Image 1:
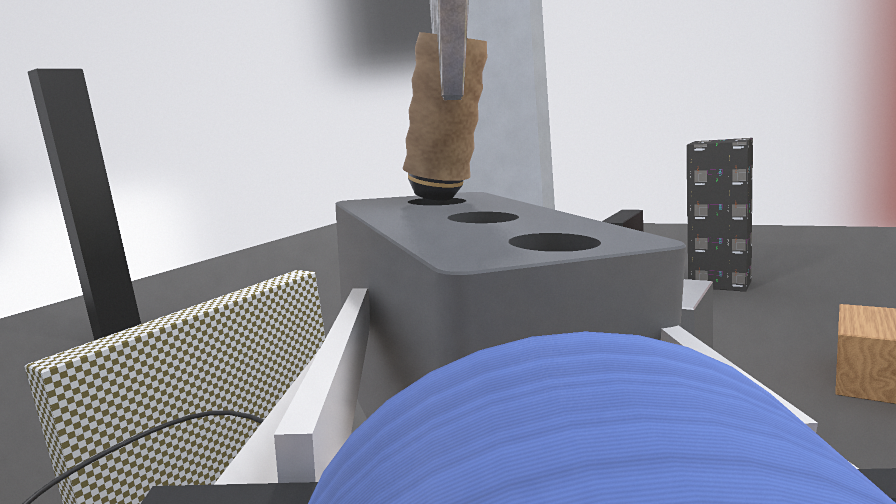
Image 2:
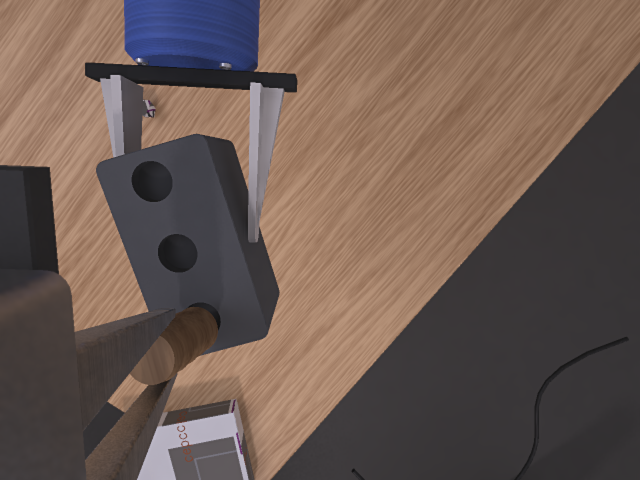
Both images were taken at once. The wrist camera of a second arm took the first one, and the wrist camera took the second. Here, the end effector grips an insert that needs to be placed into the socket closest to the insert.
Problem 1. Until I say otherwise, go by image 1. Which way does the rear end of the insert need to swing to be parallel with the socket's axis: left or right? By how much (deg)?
8 deg left
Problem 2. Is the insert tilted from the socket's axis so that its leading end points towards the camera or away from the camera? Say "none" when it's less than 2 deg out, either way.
away
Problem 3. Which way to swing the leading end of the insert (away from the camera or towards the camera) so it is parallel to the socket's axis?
towards
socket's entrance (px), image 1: (436, 201)
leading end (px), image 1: (433, 195)
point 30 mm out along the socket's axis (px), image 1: (434, 90)
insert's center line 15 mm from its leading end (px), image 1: (440, 142)
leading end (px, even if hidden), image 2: (202, 325)
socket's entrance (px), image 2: (201, 320)
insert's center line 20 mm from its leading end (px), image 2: (180, 339)
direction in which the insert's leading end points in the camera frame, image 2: [0.13, -0.05, 0.99]
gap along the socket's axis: 2 mm
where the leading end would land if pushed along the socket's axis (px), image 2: (203, 323)
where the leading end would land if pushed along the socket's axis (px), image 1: (433, 200)
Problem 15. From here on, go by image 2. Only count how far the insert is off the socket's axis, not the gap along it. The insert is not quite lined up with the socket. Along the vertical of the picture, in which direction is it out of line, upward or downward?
Downward
